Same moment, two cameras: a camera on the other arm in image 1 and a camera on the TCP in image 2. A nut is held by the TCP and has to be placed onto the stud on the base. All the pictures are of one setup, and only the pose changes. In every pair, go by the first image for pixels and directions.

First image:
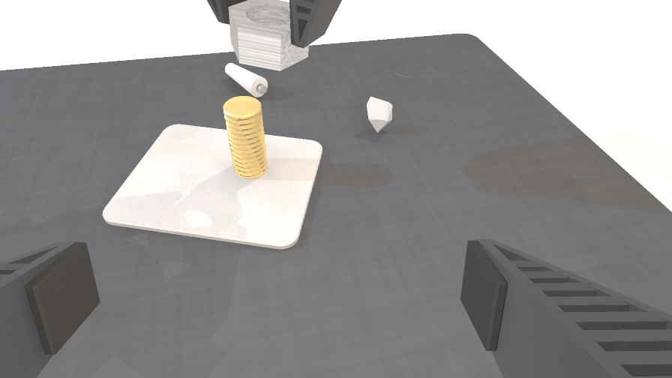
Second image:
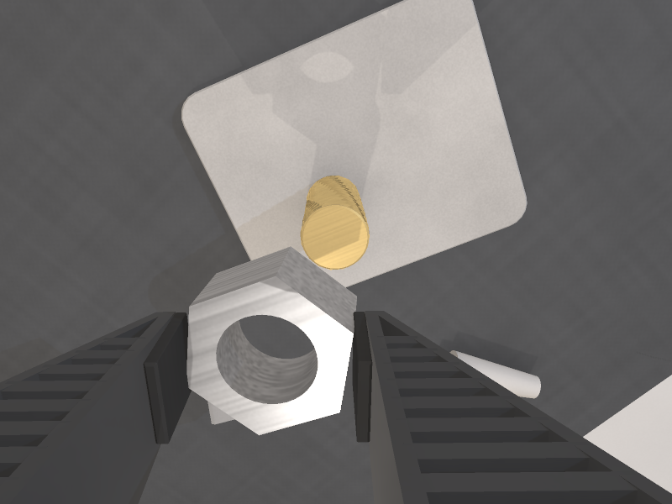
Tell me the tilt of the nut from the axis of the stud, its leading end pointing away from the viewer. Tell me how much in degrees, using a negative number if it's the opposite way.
4
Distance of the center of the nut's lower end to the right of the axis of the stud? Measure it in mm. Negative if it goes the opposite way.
16.1
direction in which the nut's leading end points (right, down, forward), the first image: [-0.12, 0.67, 0.73]

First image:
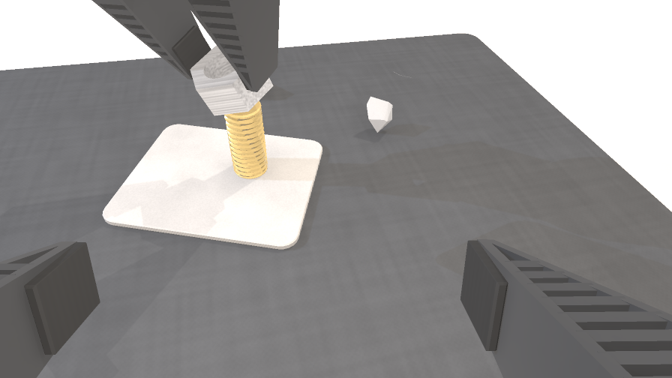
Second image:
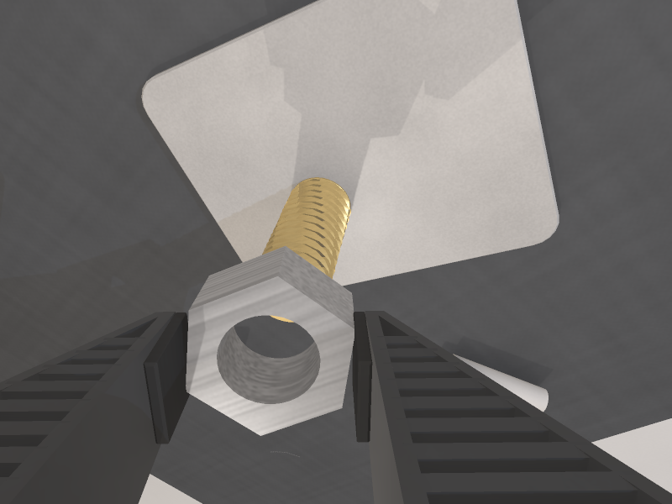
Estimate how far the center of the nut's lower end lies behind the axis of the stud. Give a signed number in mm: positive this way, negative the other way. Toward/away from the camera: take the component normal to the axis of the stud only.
0.0
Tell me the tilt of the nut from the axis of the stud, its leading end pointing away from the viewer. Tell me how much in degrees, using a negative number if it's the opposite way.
5
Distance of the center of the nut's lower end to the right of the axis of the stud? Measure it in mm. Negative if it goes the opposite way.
0.0
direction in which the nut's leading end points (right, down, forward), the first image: [0.27, 0.57, 0.78]

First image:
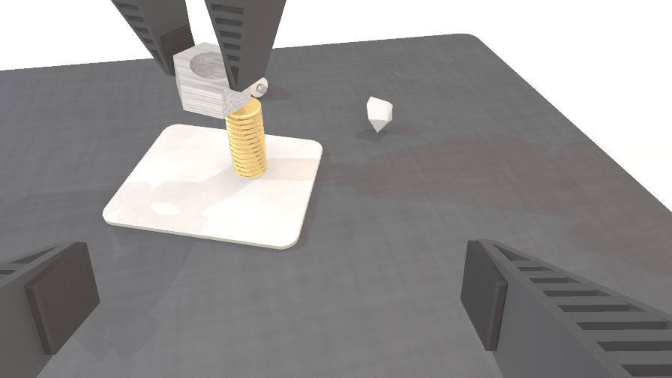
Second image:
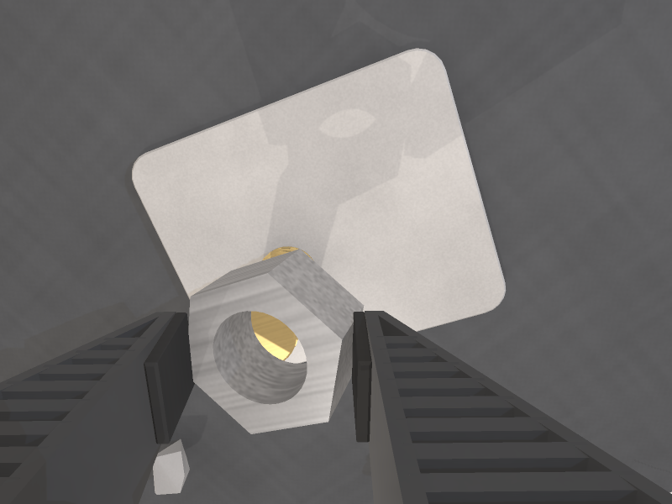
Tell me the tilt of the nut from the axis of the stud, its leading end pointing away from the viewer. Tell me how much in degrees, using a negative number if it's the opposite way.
10
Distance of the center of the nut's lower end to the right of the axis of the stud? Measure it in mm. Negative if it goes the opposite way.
-12.7
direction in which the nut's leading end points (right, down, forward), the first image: [-0.19, 0.60, 0.77]

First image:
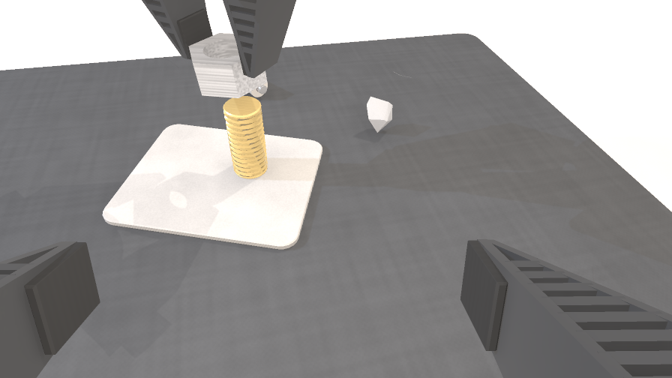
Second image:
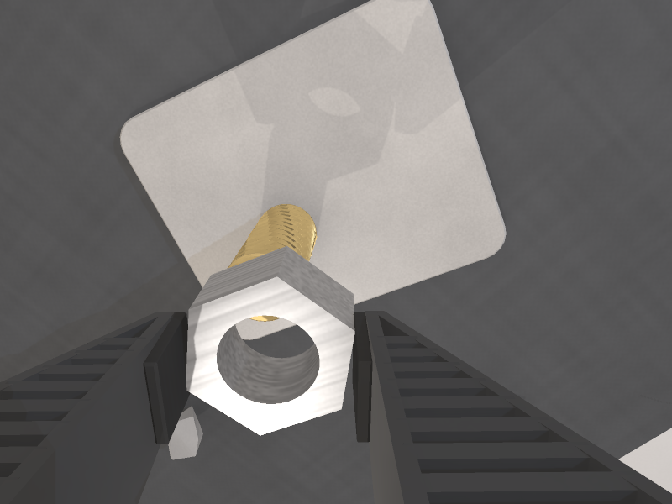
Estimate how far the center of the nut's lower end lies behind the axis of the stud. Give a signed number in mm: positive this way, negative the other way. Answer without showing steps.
6.2
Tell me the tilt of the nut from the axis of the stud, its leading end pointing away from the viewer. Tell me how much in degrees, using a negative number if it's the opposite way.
-1
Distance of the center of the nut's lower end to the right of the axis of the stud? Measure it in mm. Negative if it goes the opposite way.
-3.0
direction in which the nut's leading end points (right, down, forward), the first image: [0.03, 0.72, 0.70]

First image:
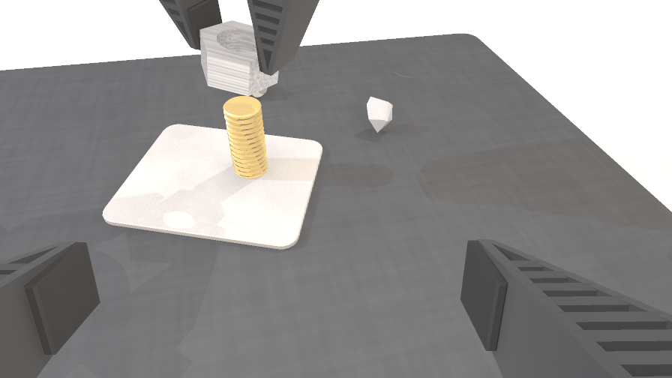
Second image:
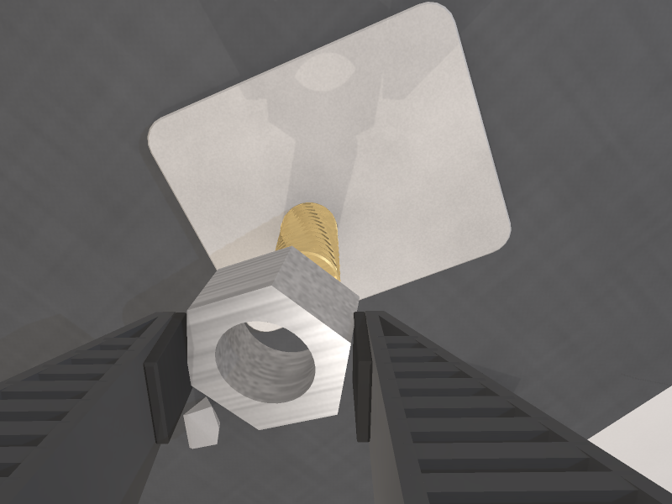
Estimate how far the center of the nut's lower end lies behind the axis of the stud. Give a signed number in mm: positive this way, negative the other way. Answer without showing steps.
-3.9
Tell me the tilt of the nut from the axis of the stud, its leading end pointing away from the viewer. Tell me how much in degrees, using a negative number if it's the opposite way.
4
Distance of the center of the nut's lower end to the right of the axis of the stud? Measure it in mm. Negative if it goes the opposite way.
0.9
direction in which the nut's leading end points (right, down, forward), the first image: [-0.19, 0.68, 0.71]
